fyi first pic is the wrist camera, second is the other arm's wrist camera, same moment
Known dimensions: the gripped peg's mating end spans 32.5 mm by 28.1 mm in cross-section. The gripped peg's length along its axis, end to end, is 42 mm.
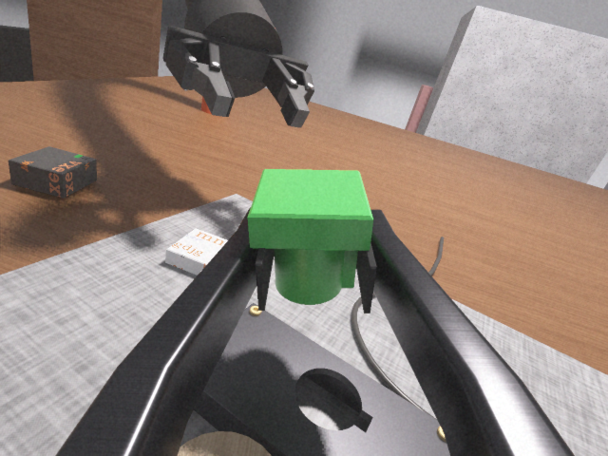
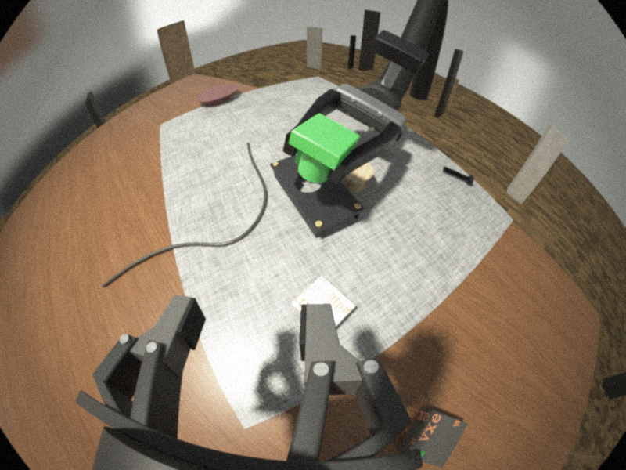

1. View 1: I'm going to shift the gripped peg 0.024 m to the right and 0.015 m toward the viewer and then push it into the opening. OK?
Not yet. Tilt the gripped peg's top 12° to the right and 7° away from the viewer, pivoting on its leading end. Turn it 30° clockwise, as seen from its top. Then make that move, and guide it straight in.
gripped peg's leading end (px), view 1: (308, 281)
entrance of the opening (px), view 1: (328, 396)
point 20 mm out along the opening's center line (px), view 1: (342, 364)
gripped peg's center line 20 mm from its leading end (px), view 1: (309, 241)
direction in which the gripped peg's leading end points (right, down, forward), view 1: [-0.01, 0.86, 0.52]
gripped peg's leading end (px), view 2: (314, 170)
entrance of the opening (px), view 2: (307, 182)
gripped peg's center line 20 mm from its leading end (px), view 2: (320, 153)
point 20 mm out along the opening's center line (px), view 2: (307, 168)
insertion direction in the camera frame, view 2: [-0.01, 0.55, 0.84]
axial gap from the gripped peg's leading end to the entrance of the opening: 0.041 m
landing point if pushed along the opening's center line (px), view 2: (313, 201)
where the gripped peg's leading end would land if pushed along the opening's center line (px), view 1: (286, 350)
